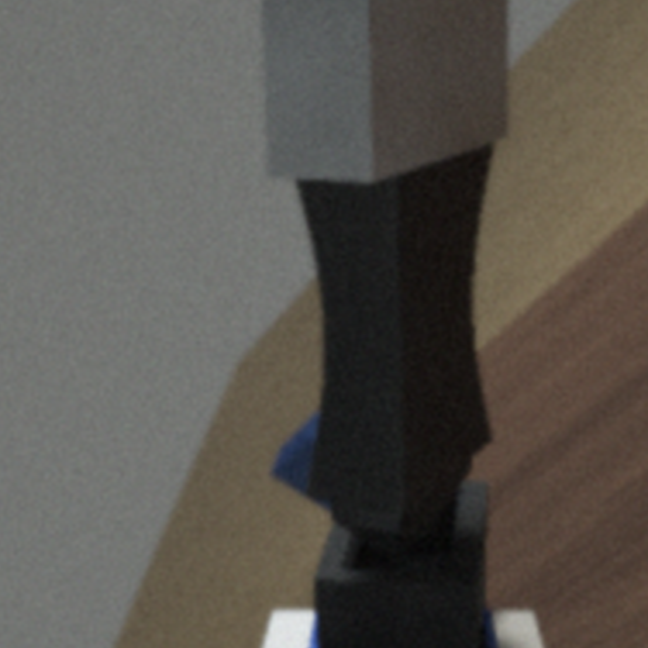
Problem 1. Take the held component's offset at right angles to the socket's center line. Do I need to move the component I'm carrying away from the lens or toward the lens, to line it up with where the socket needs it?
I need to move it away from the lens.
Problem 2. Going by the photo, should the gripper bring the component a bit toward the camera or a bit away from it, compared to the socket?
A bit away from the camera, 3 mm.
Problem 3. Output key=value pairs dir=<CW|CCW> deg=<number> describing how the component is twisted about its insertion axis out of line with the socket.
dir=CW deg=20
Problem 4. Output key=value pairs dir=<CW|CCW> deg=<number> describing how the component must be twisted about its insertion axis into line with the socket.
dir=CCW deg=20
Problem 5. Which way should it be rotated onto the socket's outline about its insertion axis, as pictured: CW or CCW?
CCW
